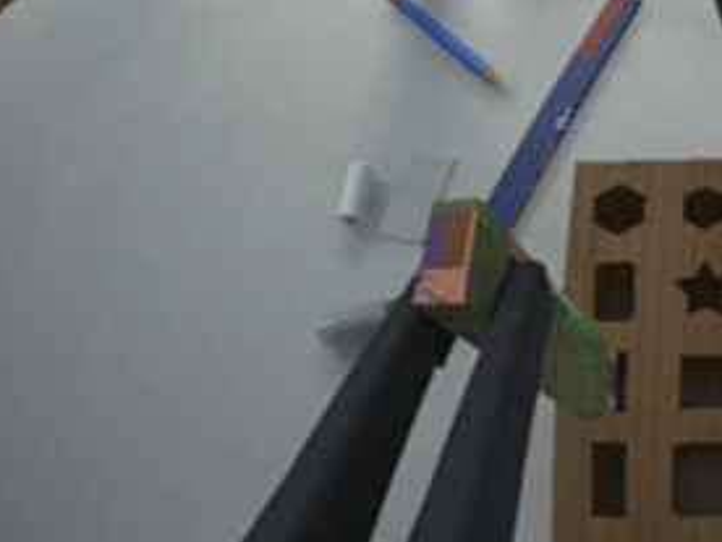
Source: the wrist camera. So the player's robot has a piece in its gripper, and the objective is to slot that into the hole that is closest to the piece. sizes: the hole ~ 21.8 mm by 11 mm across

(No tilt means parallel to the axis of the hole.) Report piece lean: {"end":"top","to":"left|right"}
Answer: {"end":"top","to":"left"}
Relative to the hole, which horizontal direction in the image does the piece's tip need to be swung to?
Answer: Left
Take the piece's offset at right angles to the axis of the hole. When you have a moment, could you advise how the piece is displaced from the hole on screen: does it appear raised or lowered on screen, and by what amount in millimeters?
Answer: Lowered, 6.8 mm
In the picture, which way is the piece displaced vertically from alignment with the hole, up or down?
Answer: Down
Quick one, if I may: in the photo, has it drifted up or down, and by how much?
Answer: Down, 6.8 mm
